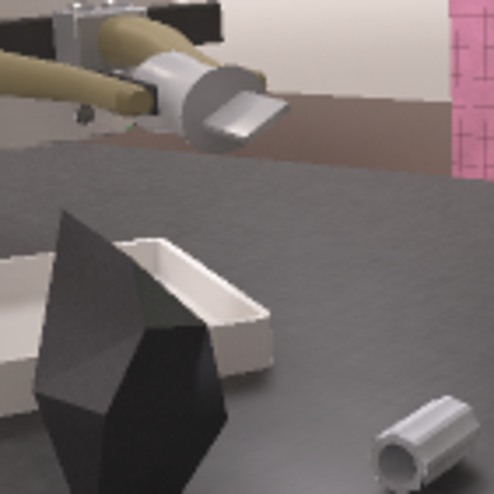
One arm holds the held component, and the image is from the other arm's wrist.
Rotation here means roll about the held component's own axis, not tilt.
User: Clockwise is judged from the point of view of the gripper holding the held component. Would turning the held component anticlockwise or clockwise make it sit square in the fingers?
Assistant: anticlockwise
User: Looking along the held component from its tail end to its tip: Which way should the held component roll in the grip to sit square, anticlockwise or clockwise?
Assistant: anticlockwise
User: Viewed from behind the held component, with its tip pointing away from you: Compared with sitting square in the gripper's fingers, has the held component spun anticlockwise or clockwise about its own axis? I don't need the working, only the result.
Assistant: clockwise
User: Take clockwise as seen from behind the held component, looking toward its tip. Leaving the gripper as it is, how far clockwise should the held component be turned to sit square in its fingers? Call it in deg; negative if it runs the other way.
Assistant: -30.1
